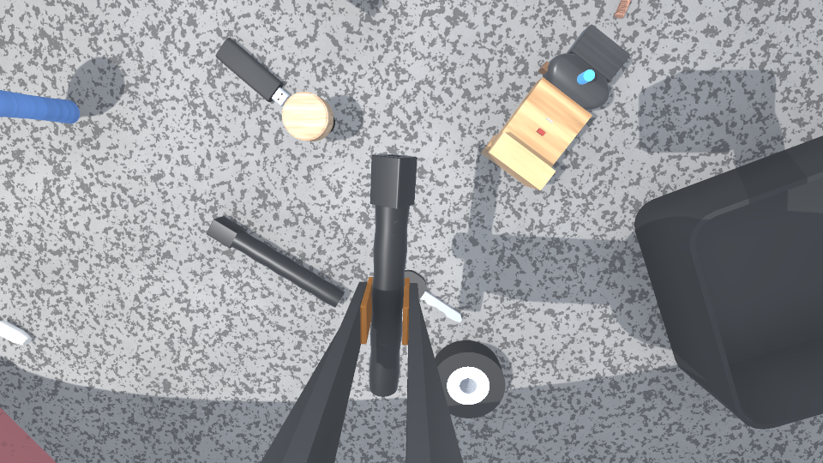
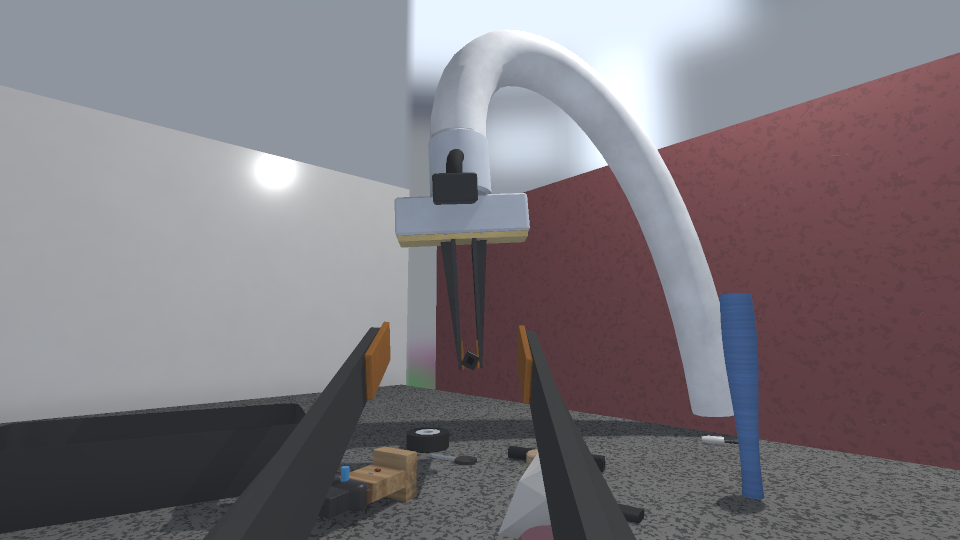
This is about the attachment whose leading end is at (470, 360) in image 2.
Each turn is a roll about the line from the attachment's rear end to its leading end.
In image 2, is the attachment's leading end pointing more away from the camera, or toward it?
Toward
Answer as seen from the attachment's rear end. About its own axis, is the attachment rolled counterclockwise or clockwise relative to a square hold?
Counterclockwise
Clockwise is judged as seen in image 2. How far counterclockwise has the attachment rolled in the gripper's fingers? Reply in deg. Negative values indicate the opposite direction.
-30
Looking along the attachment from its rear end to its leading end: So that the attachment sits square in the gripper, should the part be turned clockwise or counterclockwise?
Clockwise
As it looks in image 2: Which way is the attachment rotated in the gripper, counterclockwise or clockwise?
Clockwise
